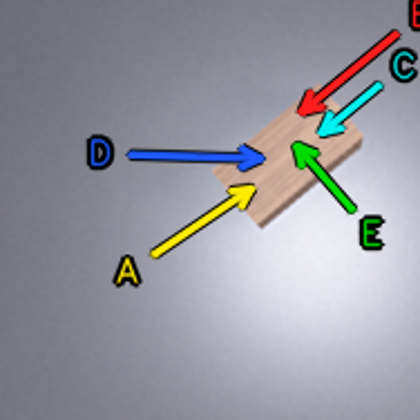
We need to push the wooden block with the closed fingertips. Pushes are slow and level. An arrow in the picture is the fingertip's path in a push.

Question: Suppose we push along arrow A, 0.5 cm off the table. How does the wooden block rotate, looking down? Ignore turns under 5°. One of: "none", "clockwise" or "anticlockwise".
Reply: none

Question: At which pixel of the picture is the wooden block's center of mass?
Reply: (289, 158)

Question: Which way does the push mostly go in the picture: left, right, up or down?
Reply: right

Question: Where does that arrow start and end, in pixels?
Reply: From (154, 254) to (251, 188)
